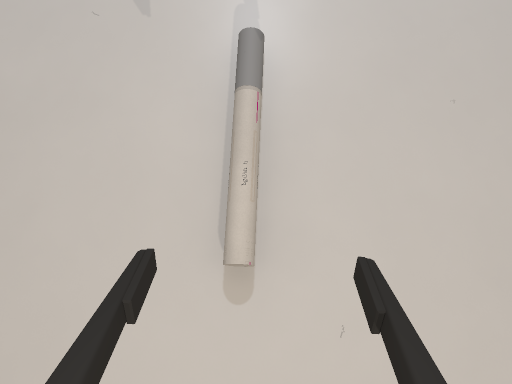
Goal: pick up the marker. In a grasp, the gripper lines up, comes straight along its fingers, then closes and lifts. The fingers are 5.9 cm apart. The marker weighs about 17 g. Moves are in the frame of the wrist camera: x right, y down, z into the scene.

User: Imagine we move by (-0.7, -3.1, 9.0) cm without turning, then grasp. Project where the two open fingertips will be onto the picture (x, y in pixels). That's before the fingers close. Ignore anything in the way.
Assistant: (189, 171) and (296, 175)

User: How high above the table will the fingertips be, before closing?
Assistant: 0.7 cm

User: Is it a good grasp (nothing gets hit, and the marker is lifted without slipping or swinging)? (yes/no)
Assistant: yes

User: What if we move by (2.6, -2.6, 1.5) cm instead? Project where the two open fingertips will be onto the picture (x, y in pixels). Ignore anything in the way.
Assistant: (245, 172) and (419, 179)

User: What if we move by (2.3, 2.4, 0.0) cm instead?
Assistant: (232, 340) and (431, 348)
